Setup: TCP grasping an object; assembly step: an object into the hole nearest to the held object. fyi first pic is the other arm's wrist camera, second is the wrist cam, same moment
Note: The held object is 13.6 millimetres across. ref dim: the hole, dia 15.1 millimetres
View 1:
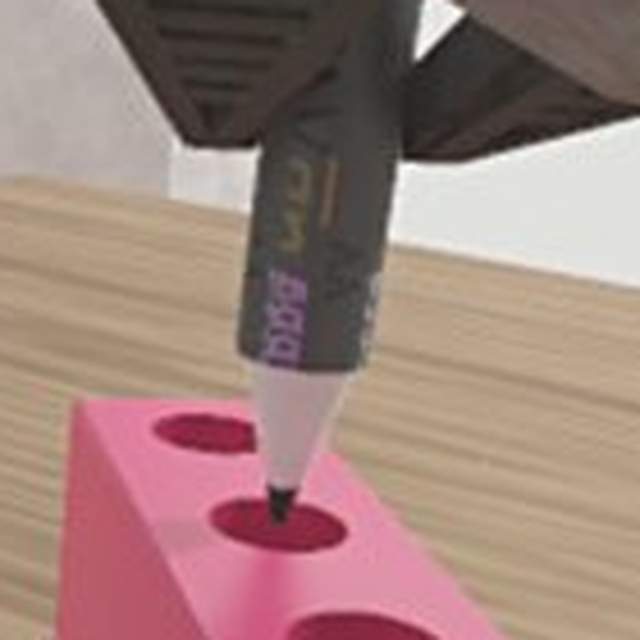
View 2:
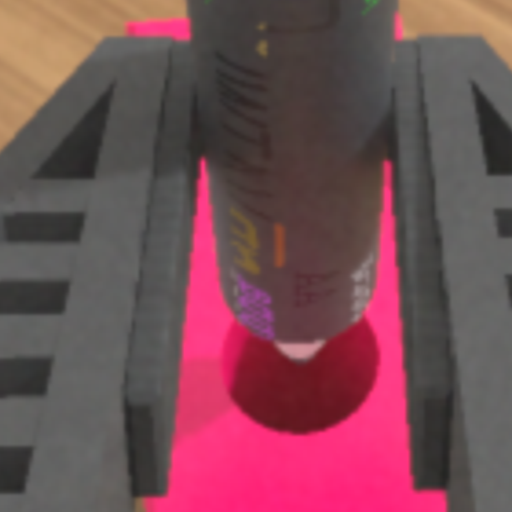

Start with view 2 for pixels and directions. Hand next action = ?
It's lined up and straight, so guide it straight in.
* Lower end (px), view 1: (278,522)
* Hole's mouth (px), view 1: (278,523)
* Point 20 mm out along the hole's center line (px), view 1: (301,343)
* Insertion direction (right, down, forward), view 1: [-0.07, 0.93, 0.35]
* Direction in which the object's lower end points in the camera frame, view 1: [-0.08, 0.93, 0.35]
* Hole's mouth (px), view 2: (300,358)
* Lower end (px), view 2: (300,357)
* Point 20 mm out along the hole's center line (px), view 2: (297,263)
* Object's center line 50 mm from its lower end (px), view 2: (294,70)
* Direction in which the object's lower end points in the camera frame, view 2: [-0.06, 0.56, 0.83]
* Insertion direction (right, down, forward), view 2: [-0.05, 0.56, 0.83]
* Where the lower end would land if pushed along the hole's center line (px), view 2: (300,358)
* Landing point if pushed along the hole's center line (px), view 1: (277,523)
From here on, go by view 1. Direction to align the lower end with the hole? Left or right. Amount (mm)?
0.0 mm
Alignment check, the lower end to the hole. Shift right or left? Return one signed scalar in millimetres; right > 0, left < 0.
0.0
